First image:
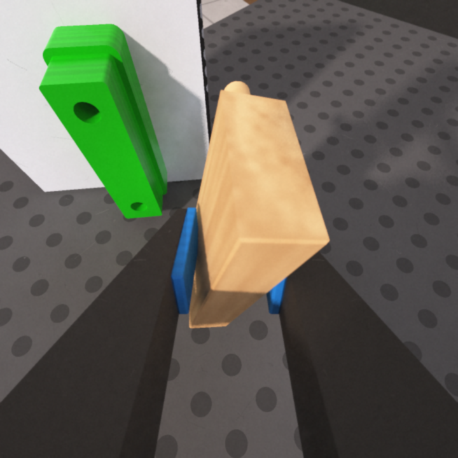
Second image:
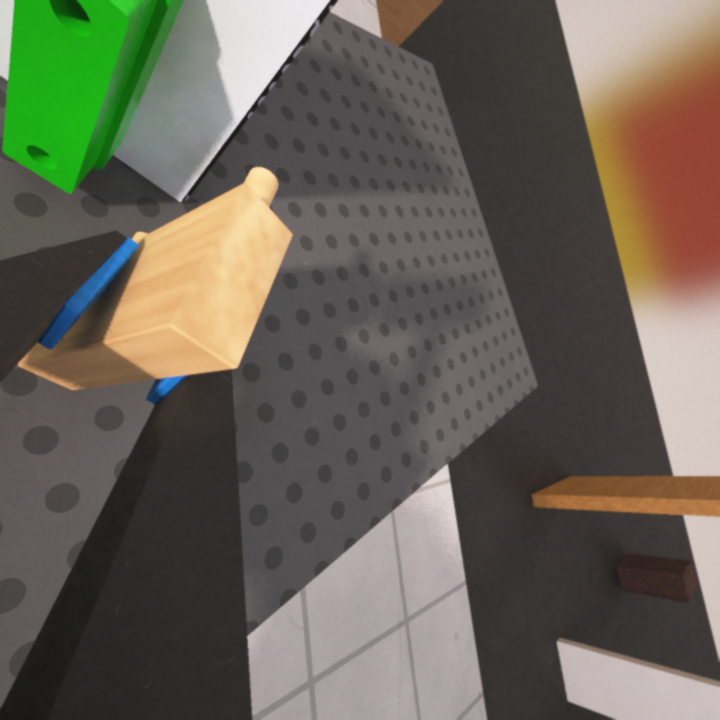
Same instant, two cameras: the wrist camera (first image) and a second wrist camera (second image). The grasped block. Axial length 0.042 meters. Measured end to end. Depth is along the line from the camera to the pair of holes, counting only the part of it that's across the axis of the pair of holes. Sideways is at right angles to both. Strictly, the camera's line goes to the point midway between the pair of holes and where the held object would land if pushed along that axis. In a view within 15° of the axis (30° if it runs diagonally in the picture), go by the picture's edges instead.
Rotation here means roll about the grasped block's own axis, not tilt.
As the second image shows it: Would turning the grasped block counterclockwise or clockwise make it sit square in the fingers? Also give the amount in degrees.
Counterclockwise, 13.1°
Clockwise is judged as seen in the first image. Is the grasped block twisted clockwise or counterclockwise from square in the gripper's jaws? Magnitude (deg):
Clockwise, 13.1°
